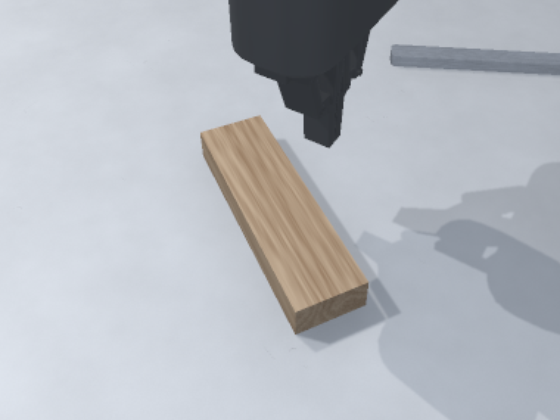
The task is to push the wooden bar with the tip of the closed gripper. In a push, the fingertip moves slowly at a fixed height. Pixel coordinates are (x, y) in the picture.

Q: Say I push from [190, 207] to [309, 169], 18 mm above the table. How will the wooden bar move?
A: It slides, and turns clockwise by about 45° (seen from above).
